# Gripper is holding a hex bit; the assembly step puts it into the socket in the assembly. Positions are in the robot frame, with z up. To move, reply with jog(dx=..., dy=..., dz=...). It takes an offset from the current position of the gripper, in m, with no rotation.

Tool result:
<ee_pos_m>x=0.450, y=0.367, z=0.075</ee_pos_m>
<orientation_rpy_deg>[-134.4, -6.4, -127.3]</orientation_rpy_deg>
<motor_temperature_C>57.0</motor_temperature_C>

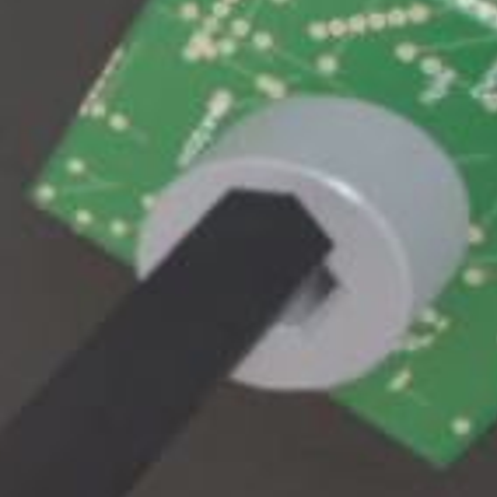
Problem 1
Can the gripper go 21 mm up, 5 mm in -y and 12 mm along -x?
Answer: jog(dx=-0.012, dy=-0.005, dz=0.021)
